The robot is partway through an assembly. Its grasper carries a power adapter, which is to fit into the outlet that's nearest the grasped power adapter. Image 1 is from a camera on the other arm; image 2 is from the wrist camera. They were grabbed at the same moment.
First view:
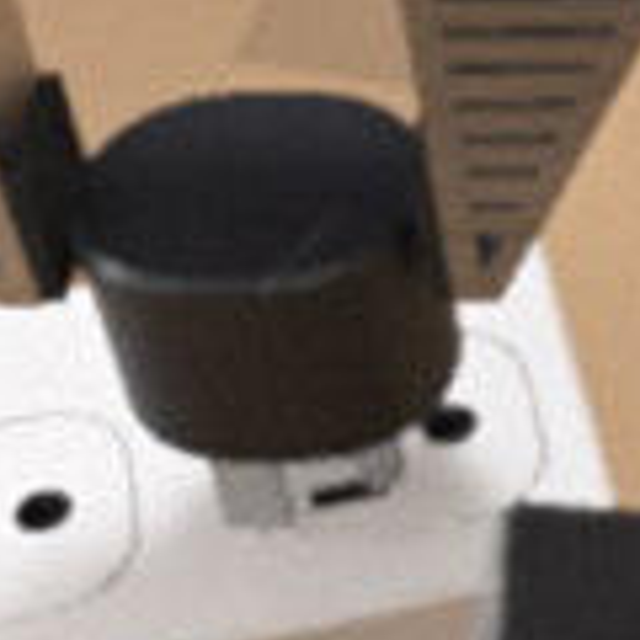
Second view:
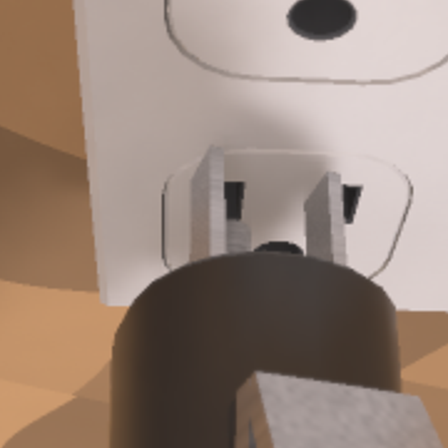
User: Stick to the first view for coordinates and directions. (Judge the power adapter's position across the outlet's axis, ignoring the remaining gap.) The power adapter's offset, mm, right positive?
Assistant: -7.3 mm

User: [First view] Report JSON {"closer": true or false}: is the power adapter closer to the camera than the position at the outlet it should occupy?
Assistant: {"closer": true}

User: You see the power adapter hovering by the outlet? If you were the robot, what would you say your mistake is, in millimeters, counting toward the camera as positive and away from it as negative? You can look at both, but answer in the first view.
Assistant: +4.3 mm

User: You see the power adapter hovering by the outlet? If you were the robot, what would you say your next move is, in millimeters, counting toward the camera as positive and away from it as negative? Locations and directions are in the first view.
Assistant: -4.3 mm

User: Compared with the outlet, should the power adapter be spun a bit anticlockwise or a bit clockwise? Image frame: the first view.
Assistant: anticlockwise

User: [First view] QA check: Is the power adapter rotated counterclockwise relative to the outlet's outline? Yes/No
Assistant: No

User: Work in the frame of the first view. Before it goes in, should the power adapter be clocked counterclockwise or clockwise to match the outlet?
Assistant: counterclockwise
